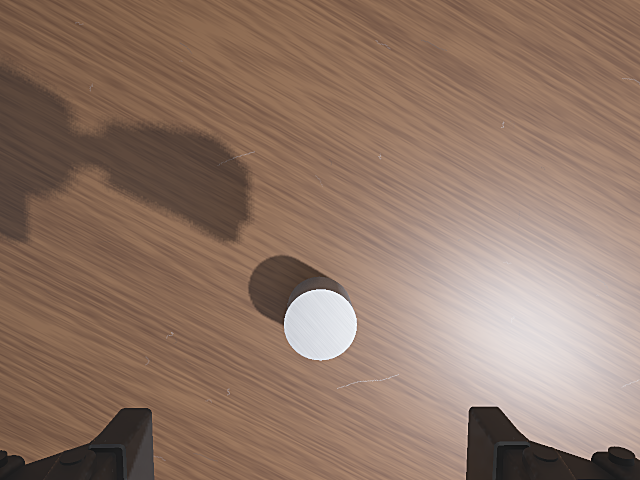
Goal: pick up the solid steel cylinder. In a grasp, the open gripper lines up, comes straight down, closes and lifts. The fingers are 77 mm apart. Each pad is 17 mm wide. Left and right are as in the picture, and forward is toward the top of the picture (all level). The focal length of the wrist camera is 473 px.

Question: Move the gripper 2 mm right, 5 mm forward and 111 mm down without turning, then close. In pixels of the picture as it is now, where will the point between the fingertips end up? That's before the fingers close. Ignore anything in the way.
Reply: [316, 308]

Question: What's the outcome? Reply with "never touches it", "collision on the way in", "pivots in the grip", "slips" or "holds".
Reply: holds

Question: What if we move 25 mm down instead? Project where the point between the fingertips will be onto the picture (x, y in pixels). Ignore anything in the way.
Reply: [311, 400]

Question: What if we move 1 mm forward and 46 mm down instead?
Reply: [311, 370]

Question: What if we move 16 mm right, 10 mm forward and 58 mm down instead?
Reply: [354, 333]

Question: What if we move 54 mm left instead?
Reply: [89, 448]

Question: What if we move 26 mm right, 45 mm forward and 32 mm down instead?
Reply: [396, 247]

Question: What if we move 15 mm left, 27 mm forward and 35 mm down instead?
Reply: [261, 302]

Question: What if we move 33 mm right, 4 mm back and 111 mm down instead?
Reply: [378, 327]
